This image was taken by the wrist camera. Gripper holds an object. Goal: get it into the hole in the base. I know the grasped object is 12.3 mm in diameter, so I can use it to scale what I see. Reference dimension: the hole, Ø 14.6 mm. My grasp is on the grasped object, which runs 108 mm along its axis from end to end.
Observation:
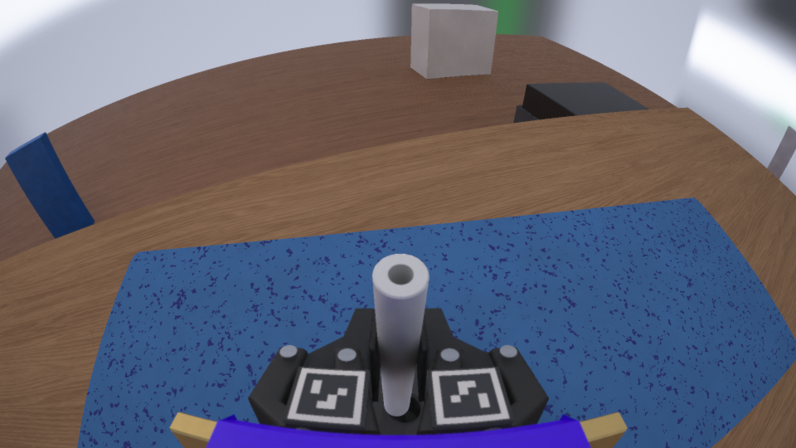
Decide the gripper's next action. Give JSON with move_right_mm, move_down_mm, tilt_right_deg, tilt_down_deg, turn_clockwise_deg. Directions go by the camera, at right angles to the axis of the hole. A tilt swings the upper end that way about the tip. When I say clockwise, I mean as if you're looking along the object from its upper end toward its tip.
{"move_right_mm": 4.4, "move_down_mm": 1.7, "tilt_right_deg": 0, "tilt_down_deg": 0, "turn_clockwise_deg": 0}
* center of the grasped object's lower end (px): [396, 404]
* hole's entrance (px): [405, 408]
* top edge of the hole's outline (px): [405, 394]
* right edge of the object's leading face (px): [409, 404]
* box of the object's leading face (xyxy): [384, 393, 409, 416]
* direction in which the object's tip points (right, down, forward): [-0.01, 0.72, 0.70]
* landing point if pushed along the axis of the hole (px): [396, 405]
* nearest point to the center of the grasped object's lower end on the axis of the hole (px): [405, 407]
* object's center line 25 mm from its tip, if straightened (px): [396, 389]
